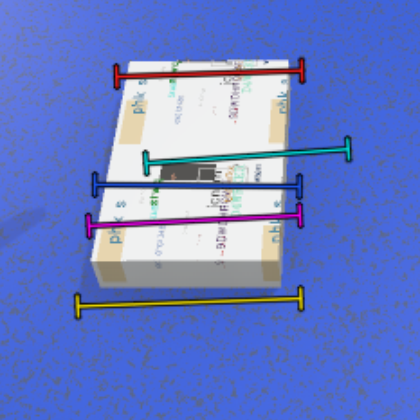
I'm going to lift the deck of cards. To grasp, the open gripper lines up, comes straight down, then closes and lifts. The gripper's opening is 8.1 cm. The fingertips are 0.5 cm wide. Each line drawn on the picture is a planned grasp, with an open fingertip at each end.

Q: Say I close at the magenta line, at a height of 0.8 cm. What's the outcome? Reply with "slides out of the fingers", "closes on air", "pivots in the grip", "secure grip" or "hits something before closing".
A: secure grip
